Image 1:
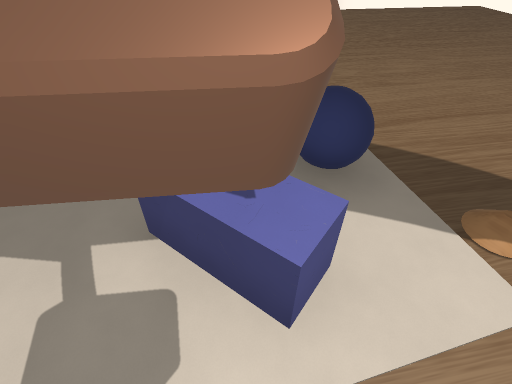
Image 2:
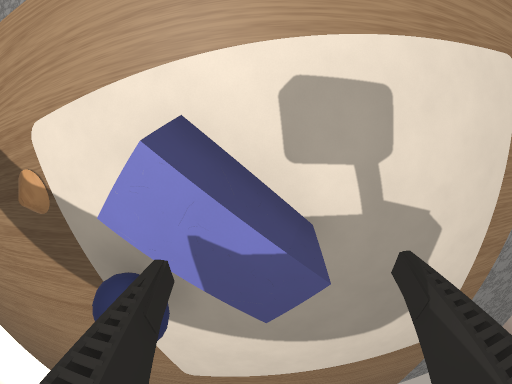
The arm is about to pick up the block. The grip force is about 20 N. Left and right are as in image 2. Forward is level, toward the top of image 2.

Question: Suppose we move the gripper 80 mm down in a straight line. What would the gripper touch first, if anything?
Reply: The block
